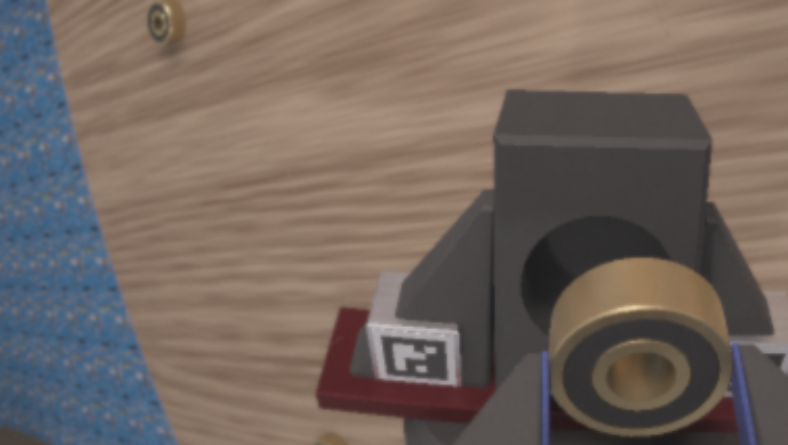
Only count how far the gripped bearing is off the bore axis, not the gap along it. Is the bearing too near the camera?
Yes

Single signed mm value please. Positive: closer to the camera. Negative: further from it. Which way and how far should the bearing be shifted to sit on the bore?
-1.7

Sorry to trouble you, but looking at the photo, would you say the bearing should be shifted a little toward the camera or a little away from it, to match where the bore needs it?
away

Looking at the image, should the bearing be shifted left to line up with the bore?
Yes

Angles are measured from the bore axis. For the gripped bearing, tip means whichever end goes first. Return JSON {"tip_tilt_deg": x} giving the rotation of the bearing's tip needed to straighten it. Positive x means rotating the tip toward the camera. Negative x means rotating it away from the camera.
{"tip_tilt_deg": -10}

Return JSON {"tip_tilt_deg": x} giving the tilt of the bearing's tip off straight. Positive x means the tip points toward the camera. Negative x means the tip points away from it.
{"tip_tilt_deg": 10}
